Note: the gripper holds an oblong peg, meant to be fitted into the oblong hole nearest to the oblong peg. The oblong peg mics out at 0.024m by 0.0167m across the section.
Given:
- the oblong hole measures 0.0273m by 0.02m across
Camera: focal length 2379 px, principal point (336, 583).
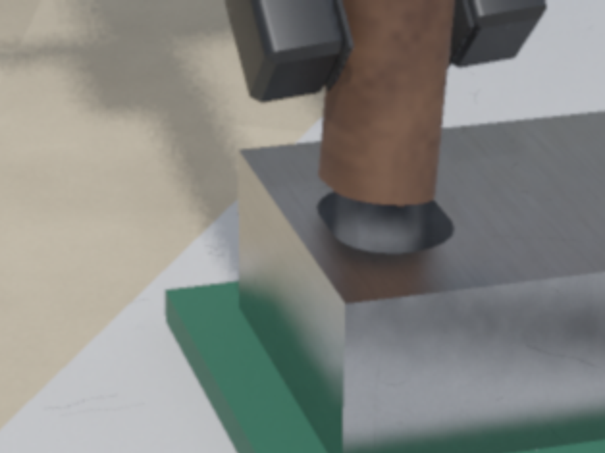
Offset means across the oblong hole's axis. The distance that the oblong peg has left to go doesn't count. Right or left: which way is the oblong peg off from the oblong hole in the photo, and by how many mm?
Left, 1.5 mm

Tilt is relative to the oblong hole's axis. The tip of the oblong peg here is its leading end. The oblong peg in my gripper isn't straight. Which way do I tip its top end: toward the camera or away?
Toward the camera.

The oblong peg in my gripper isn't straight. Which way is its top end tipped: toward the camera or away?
Away from the camera.

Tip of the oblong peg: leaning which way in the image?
Left

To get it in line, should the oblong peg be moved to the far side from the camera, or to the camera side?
To the camera side, 4.3 mm.
